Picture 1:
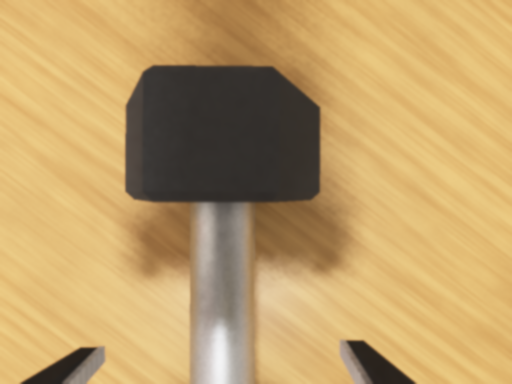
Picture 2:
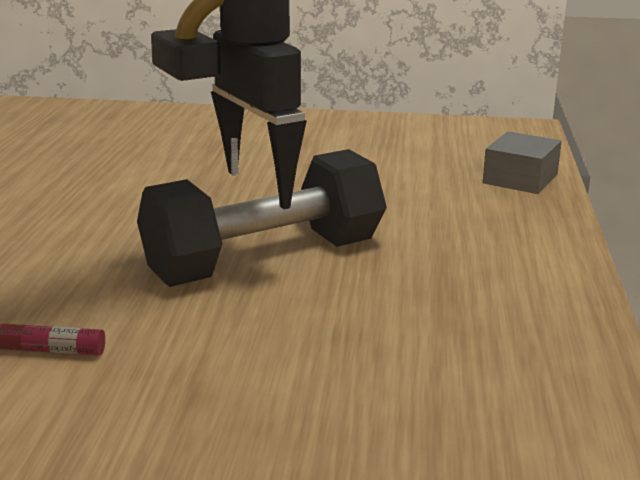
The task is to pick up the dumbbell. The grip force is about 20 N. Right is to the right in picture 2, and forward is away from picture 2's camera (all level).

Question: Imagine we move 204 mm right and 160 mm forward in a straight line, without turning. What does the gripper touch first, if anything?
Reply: The dumbbell
